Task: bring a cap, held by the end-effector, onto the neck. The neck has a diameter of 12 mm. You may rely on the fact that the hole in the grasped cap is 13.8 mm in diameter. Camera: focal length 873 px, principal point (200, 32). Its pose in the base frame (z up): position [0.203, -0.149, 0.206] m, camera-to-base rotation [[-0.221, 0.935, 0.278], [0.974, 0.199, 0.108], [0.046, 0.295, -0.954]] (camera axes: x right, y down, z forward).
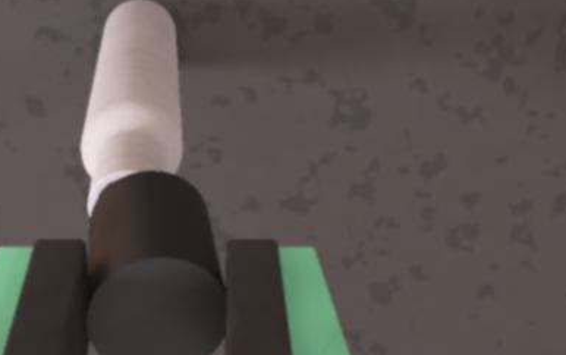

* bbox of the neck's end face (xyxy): [88, 171, 167, 242]
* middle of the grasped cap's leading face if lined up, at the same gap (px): (125, 243)

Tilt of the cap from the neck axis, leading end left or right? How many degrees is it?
left, 4°

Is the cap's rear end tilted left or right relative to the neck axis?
right
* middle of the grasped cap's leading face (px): (149, 222)

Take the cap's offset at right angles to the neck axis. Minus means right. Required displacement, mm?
3 mm

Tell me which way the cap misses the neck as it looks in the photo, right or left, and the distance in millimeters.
Right, 3 millimeters

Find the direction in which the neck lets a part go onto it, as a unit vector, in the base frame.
[0.00, 0.00, -1.00]

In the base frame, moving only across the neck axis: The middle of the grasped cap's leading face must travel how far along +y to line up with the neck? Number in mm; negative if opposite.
-3
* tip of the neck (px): (128, 207)

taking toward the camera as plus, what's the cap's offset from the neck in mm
+3 mm

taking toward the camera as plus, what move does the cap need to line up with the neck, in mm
-3 mm

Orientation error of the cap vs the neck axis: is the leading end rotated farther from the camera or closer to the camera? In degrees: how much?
closer, 1°
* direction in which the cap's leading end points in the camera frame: [-0.11, -0.32, 0.94]
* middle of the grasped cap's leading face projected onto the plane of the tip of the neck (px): (150, 188)

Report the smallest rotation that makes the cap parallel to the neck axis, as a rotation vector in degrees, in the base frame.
[4, -1, 0]
